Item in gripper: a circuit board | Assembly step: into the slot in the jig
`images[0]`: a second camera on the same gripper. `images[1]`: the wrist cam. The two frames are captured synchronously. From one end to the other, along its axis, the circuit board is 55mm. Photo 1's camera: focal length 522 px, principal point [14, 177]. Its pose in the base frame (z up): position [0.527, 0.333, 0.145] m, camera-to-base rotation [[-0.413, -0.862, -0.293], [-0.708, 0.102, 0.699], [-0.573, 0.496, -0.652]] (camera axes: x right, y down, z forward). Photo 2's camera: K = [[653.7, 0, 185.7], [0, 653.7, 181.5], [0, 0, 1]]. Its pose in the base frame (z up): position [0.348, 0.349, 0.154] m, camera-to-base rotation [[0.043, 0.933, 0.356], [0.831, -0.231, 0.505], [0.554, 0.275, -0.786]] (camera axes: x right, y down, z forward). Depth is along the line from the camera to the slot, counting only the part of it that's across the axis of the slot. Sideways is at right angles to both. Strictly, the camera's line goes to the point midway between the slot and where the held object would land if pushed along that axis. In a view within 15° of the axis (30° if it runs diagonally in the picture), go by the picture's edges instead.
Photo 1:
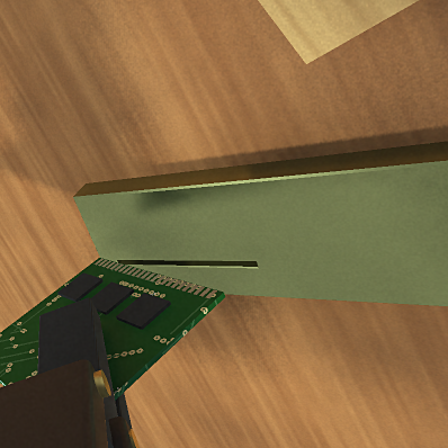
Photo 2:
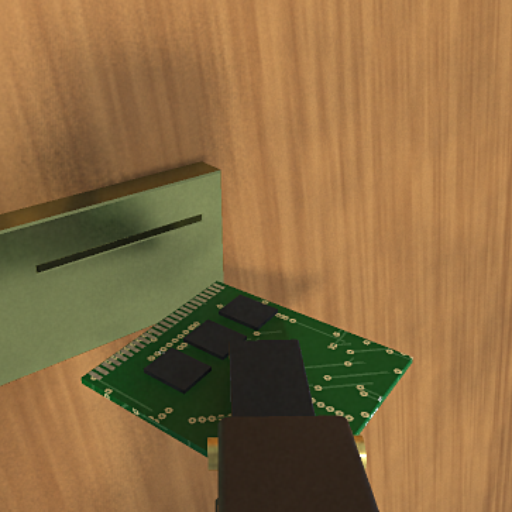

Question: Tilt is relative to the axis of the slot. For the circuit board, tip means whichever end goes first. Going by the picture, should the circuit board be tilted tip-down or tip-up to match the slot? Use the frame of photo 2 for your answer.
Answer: tip-up
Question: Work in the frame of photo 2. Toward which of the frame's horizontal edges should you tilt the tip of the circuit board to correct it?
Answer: Toward the top edge
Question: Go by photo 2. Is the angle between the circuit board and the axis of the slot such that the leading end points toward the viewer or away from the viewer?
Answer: Toward
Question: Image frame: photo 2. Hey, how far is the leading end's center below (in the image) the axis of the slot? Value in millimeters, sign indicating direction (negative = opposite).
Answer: 12.1
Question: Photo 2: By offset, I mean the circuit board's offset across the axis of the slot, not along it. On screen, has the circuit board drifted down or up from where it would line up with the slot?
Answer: Down
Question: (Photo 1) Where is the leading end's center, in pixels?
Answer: [154, 274]
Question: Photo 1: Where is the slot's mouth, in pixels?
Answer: [180, 263]
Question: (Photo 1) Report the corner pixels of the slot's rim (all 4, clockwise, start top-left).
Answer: [116, 260], [255, 262], [256, 267], [118, 264]
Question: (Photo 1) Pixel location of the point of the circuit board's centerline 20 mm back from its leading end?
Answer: [107, 312]
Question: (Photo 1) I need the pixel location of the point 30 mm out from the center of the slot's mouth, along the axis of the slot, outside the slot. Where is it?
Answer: [144, 322]
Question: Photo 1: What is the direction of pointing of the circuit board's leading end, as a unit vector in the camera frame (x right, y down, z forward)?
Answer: [0.78, -0.47, 0.42]
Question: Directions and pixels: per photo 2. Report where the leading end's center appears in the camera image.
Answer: [156, 326]
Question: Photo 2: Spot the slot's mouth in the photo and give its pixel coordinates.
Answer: [125, 242]
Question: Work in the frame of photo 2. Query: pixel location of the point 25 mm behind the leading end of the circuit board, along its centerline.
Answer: [239, 365]
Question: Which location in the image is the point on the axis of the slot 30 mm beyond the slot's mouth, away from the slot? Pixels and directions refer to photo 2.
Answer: [187, 286]
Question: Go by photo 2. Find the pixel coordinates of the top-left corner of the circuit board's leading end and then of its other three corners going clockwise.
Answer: [82, 375], [215, 281], [215, 286], [82, 381]
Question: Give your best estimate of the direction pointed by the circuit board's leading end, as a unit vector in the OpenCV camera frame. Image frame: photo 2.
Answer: [-0.78, -0.23, 0.58]
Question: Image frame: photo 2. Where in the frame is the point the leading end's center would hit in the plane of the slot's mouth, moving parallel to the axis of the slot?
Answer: [113, 289]
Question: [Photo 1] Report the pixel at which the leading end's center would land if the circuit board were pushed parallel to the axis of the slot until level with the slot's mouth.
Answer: [181, 231]
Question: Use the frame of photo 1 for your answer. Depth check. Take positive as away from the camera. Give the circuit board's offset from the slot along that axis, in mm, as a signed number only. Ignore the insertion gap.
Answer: -12.9
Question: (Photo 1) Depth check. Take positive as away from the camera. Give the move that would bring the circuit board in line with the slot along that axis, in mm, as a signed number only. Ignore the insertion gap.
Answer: +12.9
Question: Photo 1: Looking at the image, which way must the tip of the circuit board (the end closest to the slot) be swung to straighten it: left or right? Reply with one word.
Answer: left
